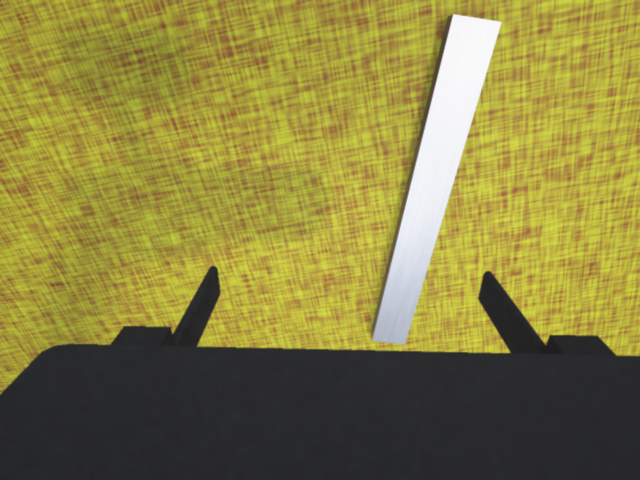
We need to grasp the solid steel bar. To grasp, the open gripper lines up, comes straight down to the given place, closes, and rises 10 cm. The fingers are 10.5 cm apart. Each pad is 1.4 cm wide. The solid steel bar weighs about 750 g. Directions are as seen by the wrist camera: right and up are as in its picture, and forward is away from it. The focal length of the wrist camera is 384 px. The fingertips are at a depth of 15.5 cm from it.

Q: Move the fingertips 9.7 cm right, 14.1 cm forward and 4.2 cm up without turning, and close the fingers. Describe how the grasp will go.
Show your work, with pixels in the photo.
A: Open fingertips: [392, 206] and [529, 208]
Their height above the table: 0.4 cm
Way in: clear.
The fingers overlap it by 0.8 cm from their tips.
Width at the pads: 2.9 cm
Once gripped, the pads press on it head-on.
Weight: about 750 g
Center of mass: [422, 208], 0.1 cm horizontally from the middle of where it's gripped
The pads can hold that.
Answer: It's held firmly, and lifts cleanly.

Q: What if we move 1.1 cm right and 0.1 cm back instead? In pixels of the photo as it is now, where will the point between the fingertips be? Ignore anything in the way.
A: [376, 283]

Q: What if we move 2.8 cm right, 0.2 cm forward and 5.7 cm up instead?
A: [416, 142]
